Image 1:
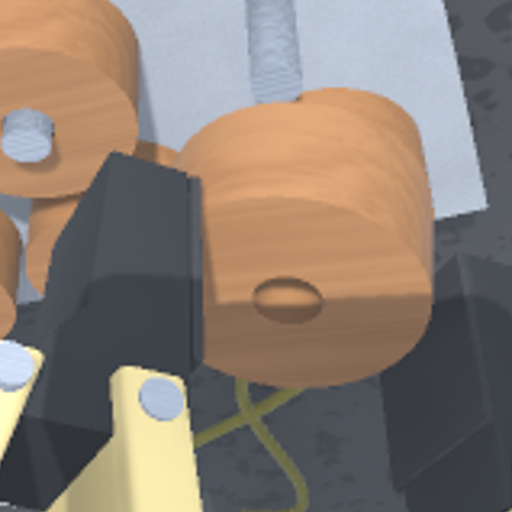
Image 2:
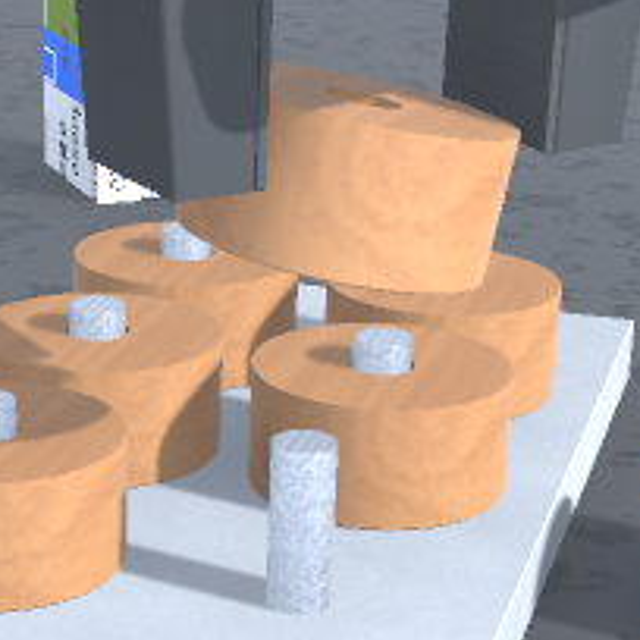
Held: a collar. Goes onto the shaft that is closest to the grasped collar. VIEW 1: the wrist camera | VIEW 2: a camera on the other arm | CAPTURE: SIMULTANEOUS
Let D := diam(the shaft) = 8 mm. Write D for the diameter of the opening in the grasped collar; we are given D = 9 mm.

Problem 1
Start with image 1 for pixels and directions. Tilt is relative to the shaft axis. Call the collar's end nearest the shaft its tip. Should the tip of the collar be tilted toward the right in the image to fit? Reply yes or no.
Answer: no
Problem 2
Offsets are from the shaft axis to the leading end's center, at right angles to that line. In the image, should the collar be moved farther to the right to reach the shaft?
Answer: No
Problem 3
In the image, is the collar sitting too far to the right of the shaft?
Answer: Yes
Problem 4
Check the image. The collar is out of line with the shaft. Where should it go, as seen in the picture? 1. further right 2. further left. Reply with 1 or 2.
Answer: 2
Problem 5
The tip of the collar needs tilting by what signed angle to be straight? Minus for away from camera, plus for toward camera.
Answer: +8°
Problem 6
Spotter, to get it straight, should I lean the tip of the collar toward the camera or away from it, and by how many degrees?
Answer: Toward the camera, 8°
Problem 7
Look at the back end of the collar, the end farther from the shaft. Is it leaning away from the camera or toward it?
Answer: Toward it
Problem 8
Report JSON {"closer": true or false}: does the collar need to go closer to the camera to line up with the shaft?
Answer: {"closer": false}
